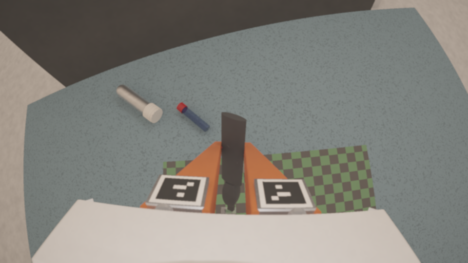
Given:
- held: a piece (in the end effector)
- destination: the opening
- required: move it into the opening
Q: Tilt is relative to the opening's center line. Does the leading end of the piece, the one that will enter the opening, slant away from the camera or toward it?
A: away

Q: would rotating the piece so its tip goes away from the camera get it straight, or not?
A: no

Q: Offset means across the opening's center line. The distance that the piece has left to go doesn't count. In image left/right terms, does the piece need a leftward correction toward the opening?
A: Yes

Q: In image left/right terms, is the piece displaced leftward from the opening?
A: No

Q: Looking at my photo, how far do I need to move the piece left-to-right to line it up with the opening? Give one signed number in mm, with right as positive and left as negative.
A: -1.4 mm
